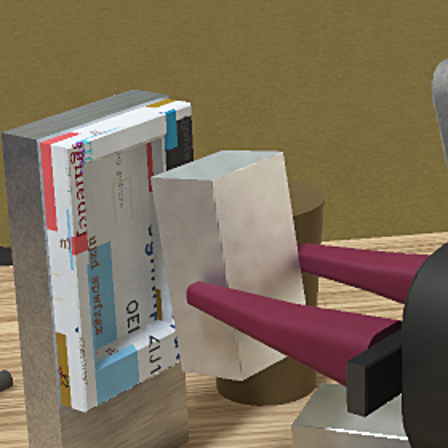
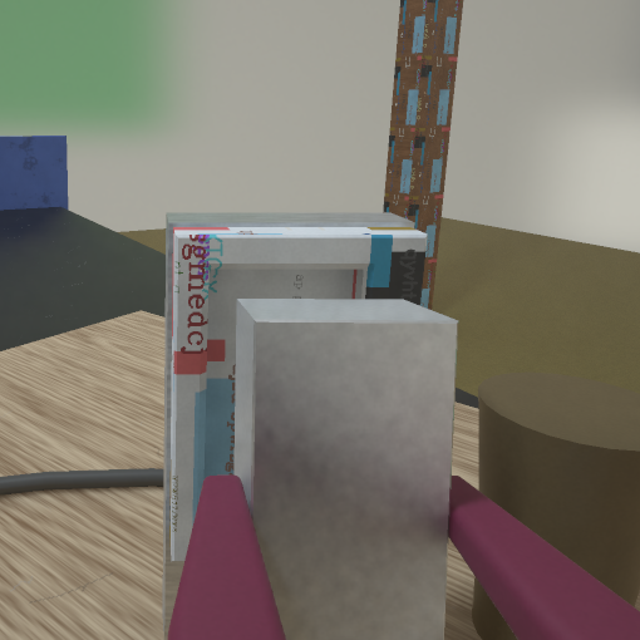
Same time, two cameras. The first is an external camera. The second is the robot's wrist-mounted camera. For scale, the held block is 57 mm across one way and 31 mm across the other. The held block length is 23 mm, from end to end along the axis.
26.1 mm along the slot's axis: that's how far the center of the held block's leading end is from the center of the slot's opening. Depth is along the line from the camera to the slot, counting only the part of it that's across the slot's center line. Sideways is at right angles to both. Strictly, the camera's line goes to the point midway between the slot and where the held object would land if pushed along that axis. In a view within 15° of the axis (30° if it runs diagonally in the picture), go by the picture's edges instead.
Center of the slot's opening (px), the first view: (133, 250)
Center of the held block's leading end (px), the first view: (202, 259)
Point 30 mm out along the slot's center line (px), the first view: (210, 269)
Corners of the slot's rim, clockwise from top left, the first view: (86, 168), (165, 138), (176, 325), (100, 363)
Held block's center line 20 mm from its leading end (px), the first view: (254, 264)
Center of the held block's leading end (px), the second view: (315, 446)
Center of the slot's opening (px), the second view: (281, 398)
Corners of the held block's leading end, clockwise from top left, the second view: (236, 298), (403, 299), (392, 590), (231, 587)
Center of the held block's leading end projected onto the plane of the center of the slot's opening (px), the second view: (285, 390)
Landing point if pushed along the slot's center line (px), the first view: (135, 242)
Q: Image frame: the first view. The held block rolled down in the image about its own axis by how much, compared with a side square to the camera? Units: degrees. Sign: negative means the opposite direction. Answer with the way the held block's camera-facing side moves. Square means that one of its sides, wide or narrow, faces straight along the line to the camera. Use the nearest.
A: 21
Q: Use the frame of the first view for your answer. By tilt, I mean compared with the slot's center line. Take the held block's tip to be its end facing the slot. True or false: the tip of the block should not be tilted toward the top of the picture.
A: False
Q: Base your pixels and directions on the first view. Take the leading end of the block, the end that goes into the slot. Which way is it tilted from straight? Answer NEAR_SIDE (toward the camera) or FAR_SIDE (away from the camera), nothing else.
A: FAR_SIDE
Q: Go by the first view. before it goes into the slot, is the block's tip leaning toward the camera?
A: no
